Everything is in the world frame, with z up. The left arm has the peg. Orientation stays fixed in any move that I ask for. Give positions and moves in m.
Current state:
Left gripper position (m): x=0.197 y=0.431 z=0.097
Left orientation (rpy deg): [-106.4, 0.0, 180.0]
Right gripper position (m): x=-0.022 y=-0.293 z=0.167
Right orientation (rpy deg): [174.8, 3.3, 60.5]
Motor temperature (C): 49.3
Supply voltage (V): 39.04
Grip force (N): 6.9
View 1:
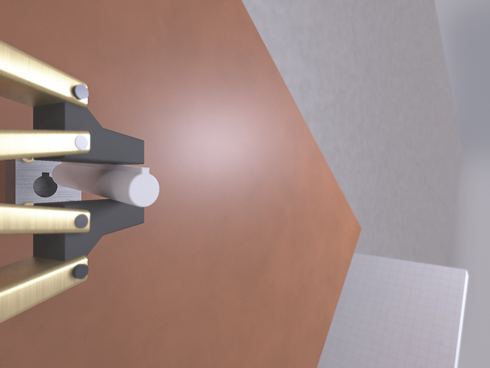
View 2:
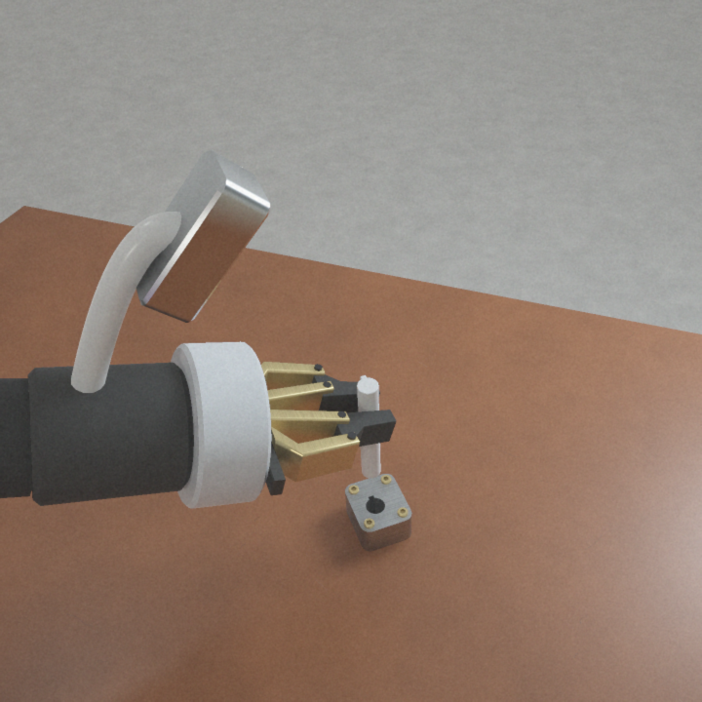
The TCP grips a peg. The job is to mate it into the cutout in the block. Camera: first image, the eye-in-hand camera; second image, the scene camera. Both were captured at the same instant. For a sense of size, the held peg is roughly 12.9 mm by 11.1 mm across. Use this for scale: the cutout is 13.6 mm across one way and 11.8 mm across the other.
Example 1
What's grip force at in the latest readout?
6.9 N

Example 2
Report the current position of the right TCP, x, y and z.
x=-0.022 y=-0.293 z=0.167
